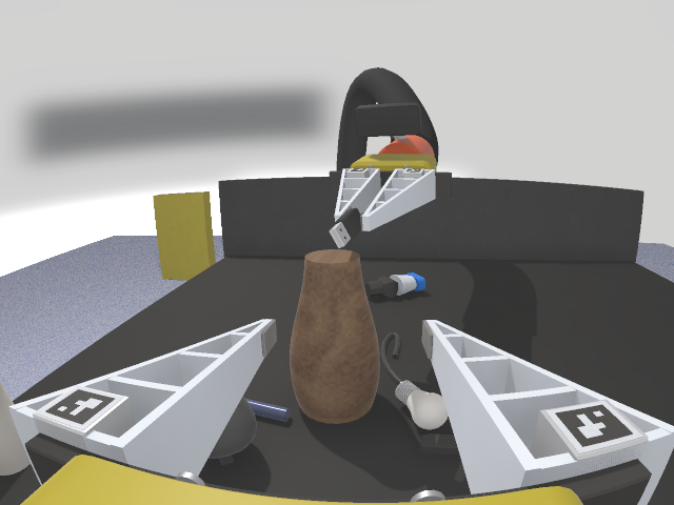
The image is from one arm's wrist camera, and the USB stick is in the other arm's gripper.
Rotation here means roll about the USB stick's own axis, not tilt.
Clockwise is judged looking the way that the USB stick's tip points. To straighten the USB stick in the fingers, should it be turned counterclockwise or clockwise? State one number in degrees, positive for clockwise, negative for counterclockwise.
-26
